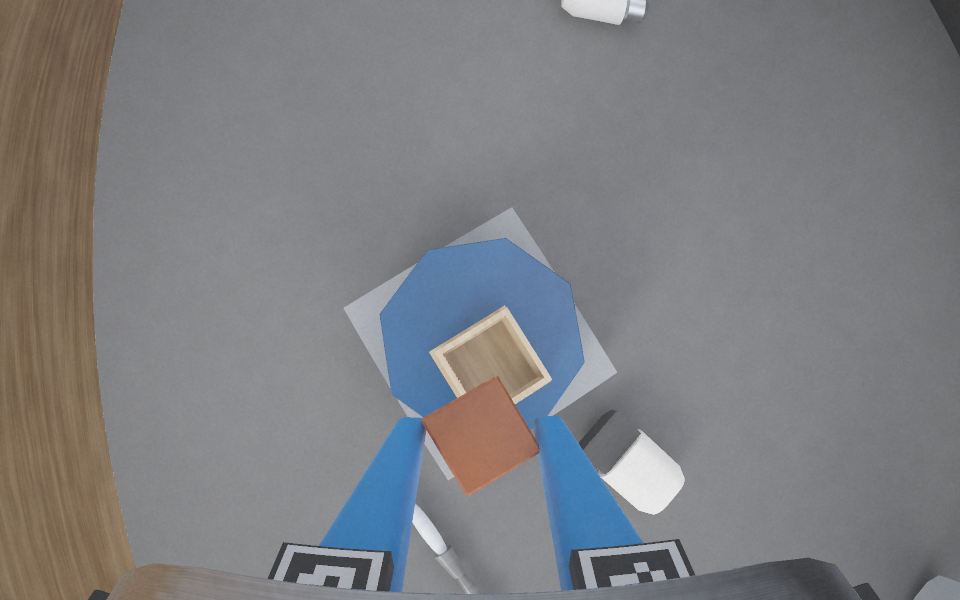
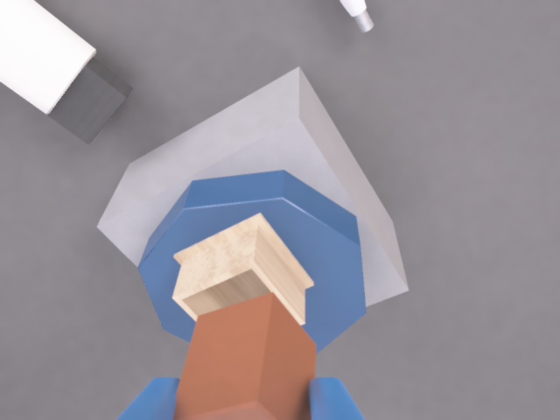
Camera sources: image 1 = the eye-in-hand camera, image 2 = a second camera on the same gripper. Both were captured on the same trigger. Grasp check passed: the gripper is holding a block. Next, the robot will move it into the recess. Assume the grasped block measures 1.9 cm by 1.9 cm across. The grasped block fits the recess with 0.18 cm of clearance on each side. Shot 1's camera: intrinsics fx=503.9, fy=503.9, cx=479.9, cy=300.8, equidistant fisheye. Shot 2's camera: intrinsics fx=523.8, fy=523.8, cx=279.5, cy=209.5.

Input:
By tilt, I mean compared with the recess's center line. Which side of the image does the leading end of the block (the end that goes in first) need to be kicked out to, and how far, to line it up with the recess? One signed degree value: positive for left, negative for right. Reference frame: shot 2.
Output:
3.3°

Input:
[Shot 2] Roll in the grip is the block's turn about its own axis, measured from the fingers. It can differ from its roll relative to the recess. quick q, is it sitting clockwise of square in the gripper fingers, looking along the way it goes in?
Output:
no

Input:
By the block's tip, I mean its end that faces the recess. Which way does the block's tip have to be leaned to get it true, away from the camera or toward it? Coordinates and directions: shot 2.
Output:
Away

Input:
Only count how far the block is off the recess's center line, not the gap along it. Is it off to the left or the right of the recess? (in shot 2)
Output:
right

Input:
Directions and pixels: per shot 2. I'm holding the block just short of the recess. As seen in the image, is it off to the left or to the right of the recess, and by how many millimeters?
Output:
To the right, 4.9 mm

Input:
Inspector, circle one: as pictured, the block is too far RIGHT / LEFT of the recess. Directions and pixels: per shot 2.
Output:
Right

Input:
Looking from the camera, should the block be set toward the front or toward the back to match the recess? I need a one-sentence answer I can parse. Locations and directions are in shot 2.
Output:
It should be set toward the back.

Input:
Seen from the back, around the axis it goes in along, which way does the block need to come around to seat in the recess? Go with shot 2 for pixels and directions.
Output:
Counterclockwise

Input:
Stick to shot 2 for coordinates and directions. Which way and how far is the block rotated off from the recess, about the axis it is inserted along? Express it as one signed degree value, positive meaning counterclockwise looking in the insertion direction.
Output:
-1.6°
